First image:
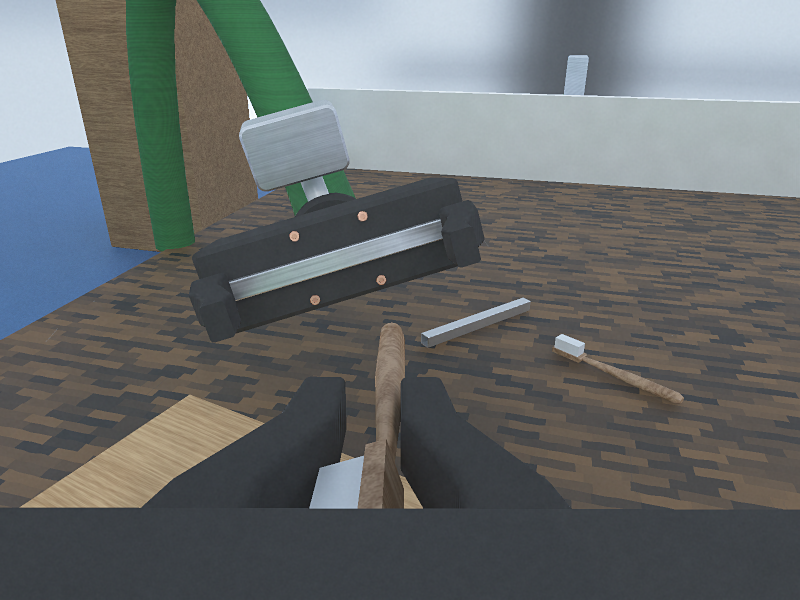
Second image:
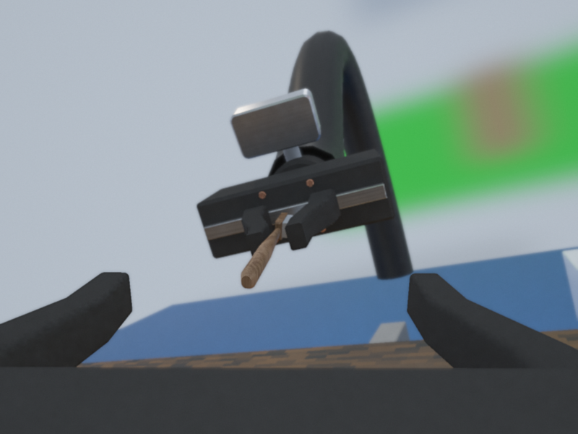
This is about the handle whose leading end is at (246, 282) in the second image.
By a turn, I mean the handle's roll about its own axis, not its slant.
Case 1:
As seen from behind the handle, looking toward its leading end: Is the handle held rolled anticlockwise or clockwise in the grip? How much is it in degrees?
Anticlockwise, 18 degrees

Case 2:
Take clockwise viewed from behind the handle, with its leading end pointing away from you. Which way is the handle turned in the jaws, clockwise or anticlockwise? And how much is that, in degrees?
Anticlockwise, 18 degrees

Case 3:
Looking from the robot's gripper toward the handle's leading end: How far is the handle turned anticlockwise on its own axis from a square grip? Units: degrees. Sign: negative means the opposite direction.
18

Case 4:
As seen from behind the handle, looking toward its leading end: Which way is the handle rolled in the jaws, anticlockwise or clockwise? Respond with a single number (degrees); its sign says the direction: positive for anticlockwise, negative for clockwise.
18
